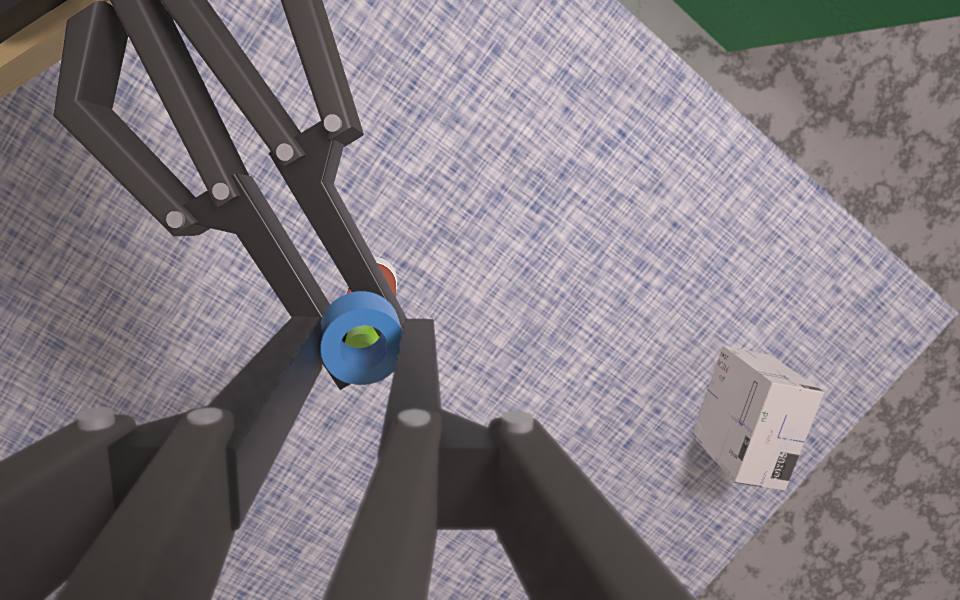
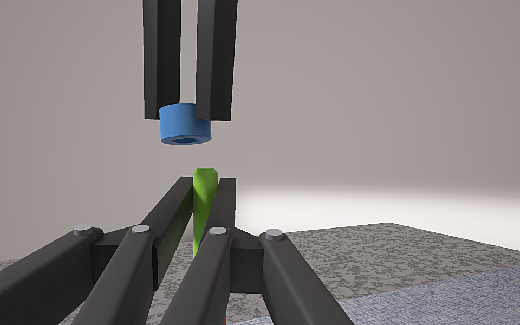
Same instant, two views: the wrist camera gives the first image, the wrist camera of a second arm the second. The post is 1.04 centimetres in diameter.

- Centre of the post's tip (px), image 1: (362, 353)
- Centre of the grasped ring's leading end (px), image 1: (360, 327)
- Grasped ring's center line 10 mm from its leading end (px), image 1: (363, 343)
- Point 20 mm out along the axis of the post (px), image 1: (357, 383)
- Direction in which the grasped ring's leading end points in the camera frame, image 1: [-0.24, -0.34, 0.91]
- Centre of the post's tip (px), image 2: (205, 168)
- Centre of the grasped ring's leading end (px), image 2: (186, 140)
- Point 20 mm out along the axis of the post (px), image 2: (205, 120)
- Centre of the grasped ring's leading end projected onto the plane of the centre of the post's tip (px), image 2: (186, 169)
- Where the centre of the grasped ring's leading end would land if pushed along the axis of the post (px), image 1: (362, 314)
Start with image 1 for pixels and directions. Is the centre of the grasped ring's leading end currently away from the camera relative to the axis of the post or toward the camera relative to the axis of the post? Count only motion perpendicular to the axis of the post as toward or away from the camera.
Toward
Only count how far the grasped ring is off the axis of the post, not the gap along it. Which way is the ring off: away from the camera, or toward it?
toward
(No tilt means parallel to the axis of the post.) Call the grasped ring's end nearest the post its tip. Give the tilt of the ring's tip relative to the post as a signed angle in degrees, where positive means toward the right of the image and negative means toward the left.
-8.0°
